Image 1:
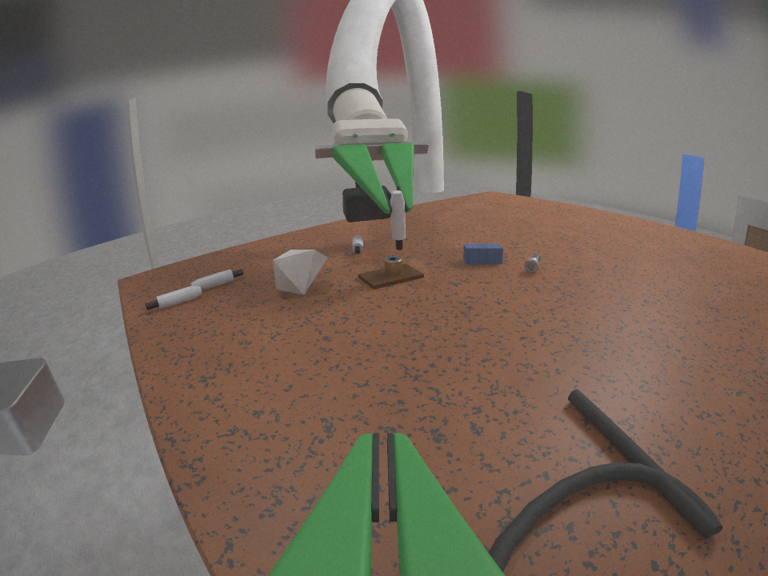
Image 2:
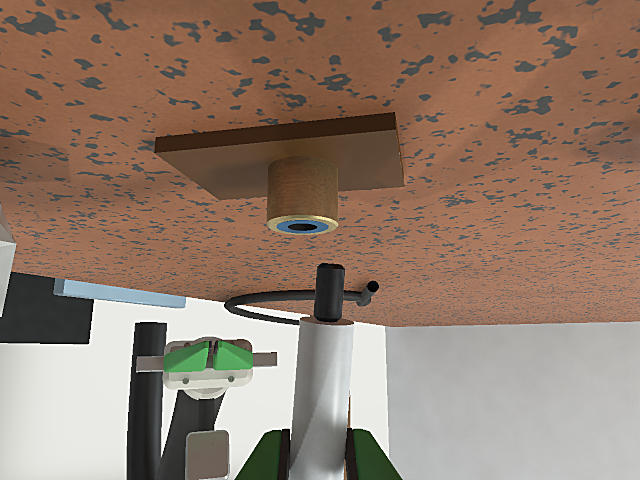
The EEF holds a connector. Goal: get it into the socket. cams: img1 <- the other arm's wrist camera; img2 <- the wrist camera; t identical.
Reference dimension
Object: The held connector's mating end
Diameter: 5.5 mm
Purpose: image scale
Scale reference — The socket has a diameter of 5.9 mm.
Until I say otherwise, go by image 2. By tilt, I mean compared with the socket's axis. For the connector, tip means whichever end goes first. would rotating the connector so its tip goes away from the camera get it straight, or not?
yes

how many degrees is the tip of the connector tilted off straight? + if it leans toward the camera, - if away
+12°

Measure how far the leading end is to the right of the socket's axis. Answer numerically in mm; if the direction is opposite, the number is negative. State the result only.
5.7

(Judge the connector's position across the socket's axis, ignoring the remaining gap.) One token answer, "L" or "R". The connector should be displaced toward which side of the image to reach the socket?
L
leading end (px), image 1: [399, 249]
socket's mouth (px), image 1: [392, 258]
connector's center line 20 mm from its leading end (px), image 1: [398, 226]
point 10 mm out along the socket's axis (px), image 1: [392, 246]
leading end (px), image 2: [331, 263]
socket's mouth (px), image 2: [302, 227]
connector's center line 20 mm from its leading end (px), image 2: [323, 367]
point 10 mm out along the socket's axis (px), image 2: [302, 277]
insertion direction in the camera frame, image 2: [0.00, -0.97, 0.24]
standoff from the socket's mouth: 7.4 mm
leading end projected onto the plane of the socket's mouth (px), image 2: [331, 227]
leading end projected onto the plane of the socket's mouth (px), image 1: [399, 258]
